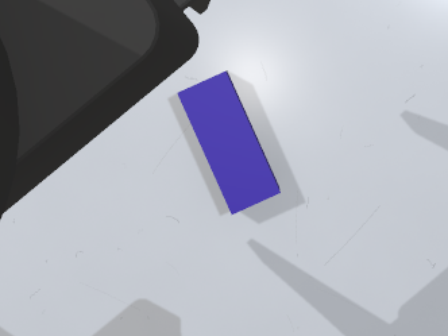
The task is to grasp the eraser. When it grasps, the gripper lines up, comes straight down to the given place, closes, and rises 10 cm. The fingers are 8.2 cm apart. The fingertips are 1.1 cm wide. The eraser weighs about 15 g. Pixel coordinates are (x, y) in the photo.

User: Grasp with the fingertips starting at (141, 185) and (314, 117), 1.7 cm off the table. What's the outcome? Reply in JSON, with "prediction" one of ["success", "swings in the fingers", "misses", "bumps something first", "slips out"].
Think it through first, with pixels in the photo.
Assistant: Way in: clear.
Between the pads: nothing. They close 0.4 cm short of it.
Answer: {"prediction": "misses"}
